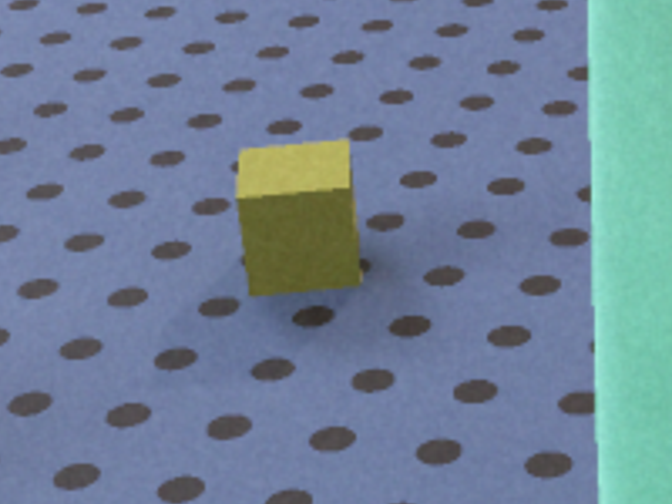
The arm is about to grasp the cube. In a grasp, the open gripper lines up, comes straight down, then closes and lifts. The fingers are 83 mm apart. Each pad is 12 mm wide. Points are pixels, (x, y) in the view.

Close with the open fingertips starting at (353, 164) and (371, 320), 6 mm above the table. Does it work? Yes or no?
Yes
